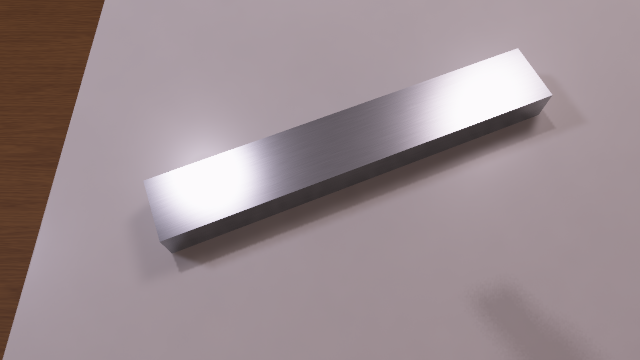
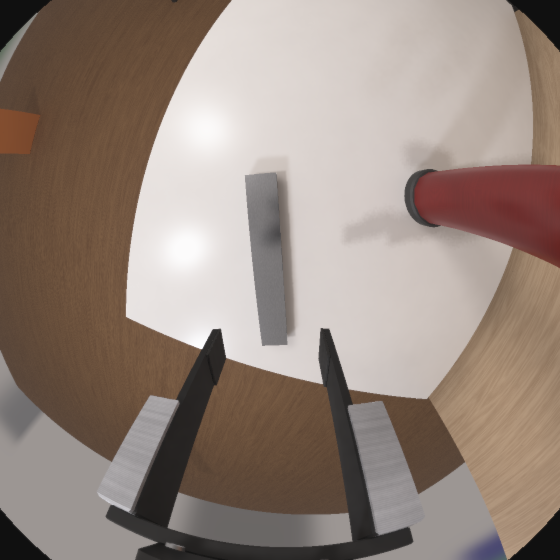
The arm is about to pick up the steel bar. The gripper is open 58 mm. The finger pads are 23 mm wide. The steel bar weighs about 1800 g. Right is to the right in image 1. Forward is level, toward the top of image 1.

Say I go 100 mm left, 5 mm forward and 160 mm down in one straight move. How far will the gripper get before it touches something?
All the way
